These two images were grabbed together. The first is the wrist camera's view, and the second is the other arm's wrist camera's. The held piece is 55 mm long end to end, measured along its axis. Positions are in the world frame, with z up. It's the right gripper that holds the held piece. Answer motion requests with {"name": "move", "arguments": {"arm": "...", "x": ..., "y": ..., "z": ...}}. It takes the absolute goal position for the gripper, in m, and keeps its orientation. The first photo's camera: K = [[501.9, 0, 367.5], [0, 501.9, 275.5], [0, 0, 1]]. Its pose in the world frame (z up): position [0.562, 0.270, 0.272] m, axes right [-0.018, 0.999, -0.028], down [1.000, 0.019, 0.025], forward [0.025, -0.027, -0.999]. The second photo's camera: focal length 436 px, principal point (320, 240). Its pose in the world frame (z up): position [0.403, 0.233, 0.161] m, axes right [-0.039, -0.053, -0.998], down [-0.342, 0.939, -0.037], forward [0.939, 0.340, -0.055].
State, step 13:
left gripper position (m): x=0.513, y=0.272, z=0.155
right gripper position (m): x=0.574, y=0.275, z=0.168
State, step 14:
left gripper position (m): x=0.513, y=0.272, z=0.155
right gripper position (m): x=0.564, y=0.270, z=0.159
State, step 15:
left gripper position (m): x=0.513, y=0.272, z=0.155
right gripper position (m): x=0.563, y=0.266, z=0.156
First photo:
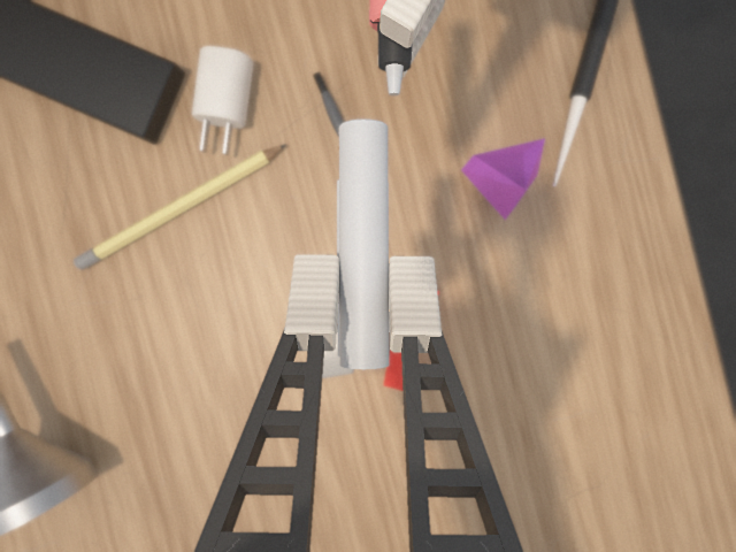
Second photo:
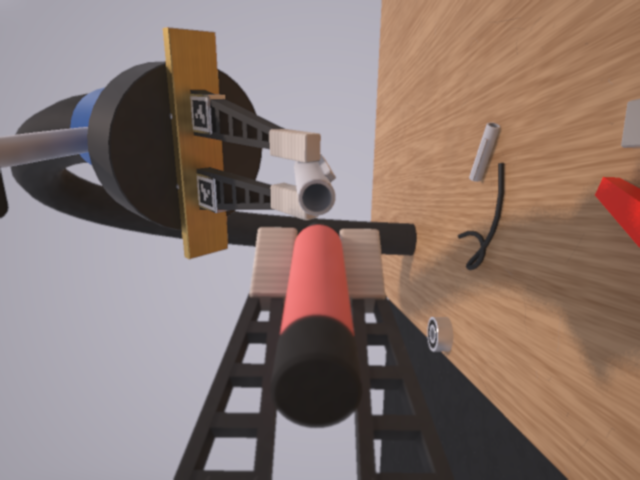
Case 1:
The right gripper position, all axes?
x=0.563, y=0.266, z=0.156
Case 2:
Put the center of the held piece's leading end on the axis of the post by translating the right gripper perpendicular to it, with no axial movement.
{"name": "move", "arguments": {"arm": "right", "x": 0.563, "y": 0.273, "z": 0.155}}
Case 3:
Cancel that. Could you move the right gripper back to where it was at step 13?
{"name": "move", "arguments": {"arm": "right", "x": 0.574, "y": 0.275, "z": 0.168}}
